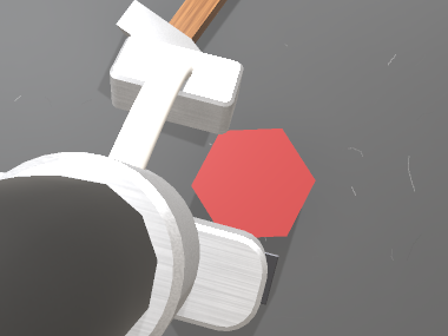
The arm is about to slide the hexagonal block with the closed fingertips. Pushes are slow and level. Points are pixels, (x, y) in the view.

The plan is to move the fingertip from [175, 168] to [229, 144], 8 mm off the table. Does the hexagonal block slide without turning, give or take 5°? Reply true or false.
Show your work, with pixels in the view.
In the view, it goes mostly right.
The center of mass is at [253, 183].
The push's line passes above the center of mass.
Pushing right, above the center of mass, turns it clockwise.
Answer: false
